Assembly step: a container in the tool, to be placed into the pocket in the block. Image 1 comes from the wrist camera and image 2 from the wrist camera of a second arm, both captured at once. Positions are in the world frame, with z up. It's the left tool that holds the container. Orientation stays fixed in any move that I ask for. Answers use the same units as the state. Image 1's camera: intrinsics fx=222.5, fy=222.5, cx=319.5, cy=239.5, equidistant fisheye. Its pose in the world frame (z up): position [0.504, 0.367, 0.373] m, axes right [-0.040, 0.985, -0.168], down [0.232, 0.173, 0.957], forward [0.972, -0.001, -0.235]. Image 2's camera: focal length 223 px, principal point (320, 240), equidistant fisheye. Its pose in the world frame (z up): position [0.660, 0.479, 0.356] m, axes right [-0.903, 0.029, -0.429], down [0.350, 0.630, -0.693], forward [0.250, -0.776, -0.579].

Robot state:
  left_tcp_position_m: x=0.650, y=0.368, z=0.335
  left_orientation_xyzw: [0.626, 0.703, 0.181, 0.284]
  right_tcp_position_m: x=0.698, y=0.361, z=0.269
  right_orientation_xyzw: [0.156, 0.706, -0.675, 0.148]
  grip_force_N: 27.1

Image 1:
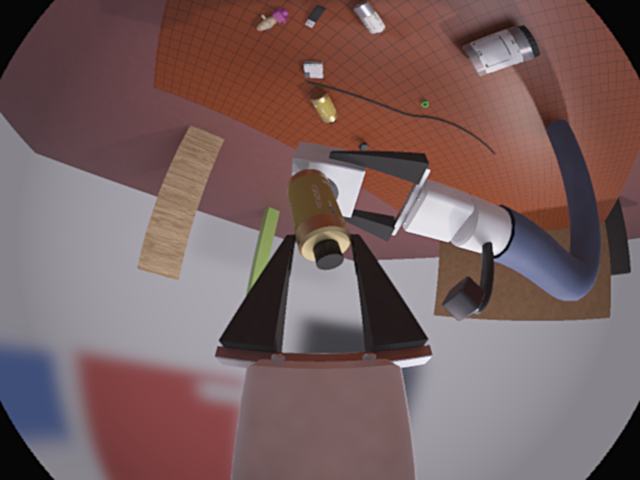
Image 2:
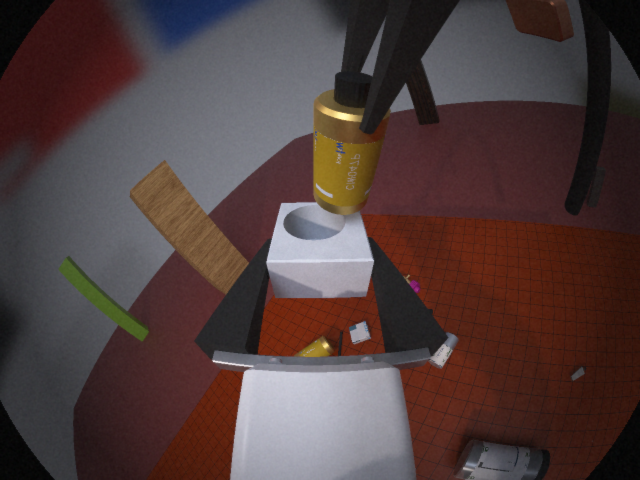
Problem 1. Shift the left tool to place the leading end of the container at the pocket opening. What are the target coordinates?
x=0.672, y=0.376, z=0.329
